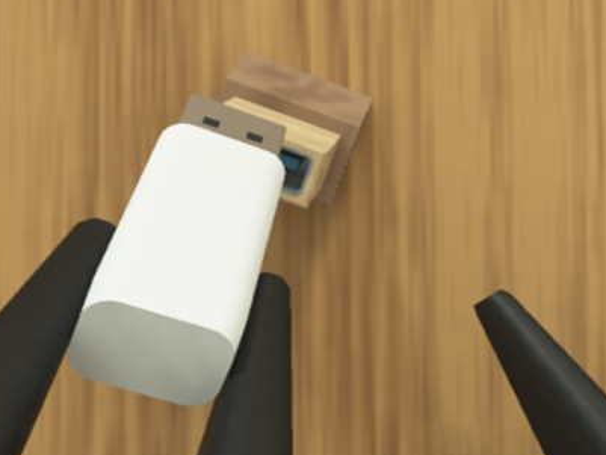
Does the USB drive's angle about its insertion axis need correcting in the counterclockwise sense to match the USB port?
Yes.

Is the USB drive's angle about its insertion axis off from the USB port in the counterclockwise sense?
No.

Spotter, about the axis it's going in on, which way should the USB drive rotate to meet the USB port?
Counterclockwise

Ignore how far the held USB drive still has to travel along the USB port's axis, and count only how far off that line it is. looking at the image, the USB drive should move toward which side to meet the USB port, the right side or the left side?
the right side

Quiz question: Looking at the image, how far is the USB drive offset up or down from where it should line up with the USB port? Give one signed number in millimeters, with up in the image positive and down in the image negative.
+5.4 mm

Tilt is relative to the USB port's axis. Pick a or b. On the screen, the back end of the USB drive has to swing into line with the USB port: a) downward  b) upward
b

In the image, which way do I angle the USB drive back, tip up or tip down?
Tip down

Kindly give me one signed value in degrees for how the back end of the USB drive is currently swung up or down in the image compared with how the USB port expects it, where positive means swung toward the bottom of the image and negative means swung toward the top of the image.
+20°
